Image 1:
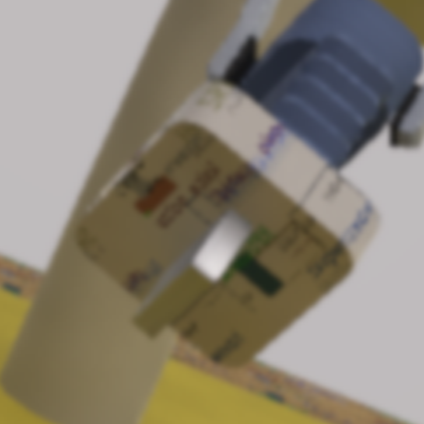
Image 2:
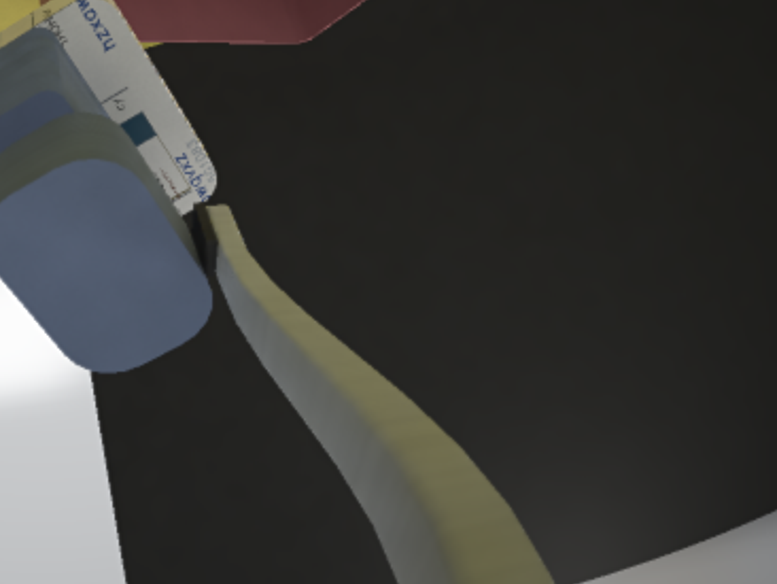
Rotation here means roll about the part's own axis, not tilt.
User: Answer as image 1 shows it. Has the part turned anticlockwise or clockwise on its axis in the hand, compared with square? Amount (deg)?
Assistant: clockwise, 31°

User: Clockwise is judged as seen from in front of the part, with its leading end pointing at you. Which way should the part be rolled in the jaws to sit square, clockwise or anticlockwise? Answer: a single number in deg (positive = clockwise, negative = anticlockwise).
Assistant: -31

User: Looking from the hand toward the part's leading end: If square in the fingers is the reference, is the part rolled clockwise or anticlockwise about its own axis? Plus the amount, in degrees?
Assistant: anticlockwise, 31°

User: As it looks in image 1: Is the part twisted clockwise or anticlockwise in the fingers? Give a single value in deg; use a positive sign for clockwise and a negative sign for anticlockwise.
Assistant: +31
